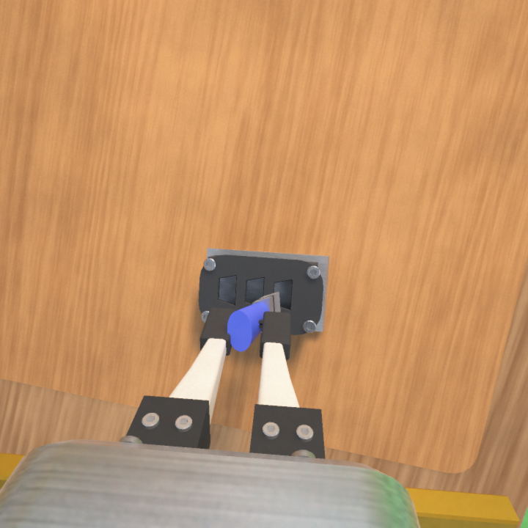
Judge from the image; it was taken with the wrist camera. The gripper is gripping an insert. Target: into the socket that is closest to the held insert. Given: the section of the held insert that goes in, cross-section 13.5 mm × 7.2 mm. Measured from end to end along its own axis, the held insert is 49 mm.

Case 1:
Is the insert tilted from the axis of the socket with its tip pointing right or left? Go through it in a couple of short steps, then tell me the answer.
Tip at (272, 306)
30 mm back along its center line: (254, 319)
If it were straight, that would be at (263, 322)
The difference has a component of 8.7 px left
At about 2.59 px/mm, that's 8.7 / 2.59 = 3.4 mm
Its tail end leans asin(3.4 / 30) = 7° that way, so its tip points right
Answer: Right

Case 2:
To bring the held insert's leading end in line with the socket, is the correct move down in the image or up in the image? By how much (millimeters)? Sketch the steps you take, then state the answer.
Tip at (272, 306), socket at (282, 294)
Gap along the axis ≈ 20.7 mm
Pushed straight in, it lands at (277, 298)
Its miss has a component of 3.7 px down in the image
Scale that way ≈ 1.94 px/mm
Offset = 3.7 / 1.94 = 1.9 mm
Answer: Up, 1.9 mm

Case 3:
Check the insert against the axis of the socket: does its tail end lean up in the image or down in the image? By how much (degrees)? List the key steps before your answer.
Tip at (272, 306)
30 mm back along its center line: (254, 319)
If it were straight, that would be at (263, 322)
The difference has a component of 2.0 px up in the image
At about 2.58 px/mm, that's 2.0 / 2.58 = 0.8 mm
Its tail end leans asin(0.8 / 30) = 2° that way, so its tip points down in the image
Answer: Up, 2 degrees

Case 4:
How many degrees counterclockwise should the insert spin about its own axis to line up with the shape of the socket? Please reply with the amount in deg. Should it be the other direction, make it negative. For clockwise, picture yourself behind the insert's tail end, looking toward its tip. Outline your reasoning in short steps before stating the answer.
Across its tip, its midline runs from (271, 292) to (273, 319)
Matched to the socket, that would run from (273, 292) to (271, 319)
So it's rolled about 8° counterclockwise
Answer: -8

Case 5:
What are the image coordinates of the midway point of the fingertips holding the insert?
(250, 317)

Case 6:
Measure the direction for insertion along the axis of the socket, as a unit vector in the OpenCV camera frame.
[0.13, -0.08, 0.99]

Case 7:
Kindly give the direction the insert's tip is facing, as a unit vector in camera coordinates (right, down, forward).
[0.25, -0.05, 0.97]
